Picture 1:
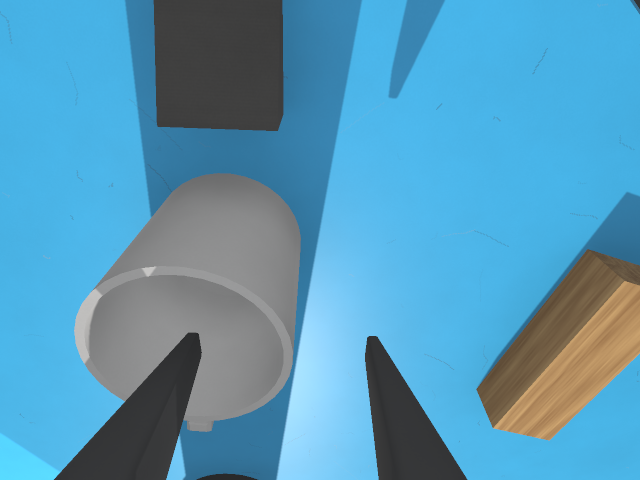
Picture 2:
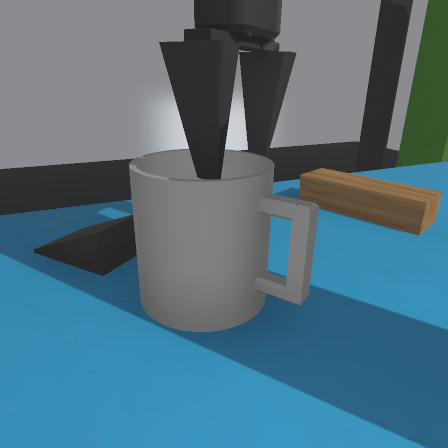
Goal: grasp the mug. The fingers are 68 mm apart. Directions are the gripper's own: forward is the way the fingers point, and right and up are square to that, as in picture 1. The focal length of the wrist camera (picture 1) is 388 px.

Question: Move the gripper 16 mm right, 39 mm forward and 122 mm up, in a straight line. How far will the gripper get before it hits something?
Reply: About 33 mm

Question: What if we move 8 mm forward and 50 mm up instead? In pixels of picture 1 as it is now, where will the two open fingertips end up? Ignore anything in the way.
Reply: (189, 226) and (376, 231)

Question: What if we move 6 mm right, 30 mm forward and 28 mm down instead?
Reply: (234, 340) and (366, 343)

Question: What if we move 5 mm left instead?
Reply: (189, 343) and (354, 347)

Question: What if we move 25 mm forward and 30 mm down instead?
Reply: (220, 350) and (354, 352)

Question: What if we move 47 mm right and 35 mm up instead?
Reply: (317, 275) and (500, 280)

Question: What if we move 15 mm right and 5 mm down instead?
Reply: (237, 352) and (400, 355)
